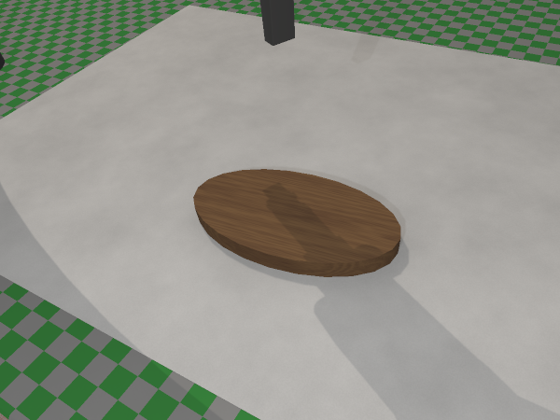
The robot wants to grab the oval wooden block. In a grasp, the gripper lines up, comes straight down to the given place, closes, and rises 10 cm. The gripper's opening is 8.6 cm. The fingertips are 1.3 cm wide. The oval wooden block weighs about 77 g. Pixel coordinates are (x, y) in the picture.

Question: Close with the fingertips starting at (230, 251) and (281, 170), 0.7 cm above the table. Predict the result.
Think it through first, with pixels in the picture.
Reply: Way in: clear.
The fingers overlap it by 0.6 cm from their tips.
Width at the pads: 7.5 cm
Once gripped, the pads press on it about 15° from head-on.
Weight: about 77 g
Center of mass: (292, 218), 2.7 cm horizontally from the middle of where it's gripped
The pads can hold that.
Answer: It's held firmly, and lifts cleanly.
